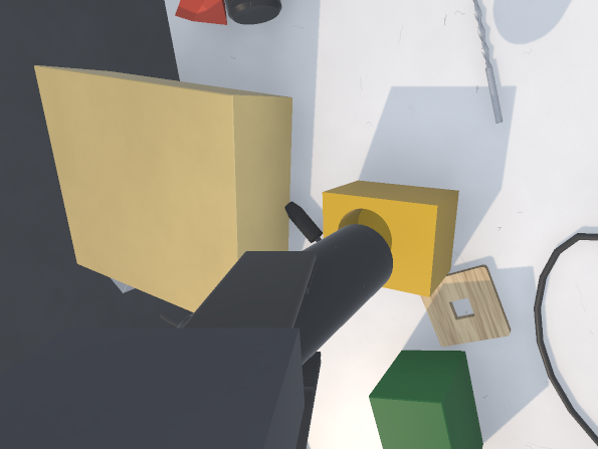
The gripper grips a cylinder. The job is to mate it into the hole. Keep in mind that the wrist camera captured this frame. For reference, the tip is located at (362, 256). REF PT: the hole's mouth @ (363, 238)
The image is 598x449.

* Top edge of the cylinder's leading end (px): (361, 227)
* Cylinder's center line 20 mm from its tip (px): (339, 274)
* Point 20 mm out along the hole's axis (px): (345, 249)
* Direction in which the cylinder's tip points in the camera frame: [0.44, -0.37, 0.81]
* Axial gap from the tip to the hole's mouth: 3.76 cm
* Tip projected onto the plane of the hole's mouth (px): (395, 234)
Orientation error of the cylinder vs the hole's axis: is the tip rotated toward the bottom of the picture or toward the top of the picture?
Up
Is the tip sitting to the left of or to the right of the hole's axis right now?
Right
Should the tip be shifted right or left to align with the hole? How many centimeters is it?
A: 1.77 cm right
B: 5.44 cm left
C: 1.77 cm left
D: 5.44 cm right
C
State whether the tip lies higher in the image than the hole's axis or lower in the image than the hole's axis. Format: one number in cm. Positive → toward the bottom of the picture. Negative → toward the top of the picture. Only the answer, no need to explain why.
-0.48
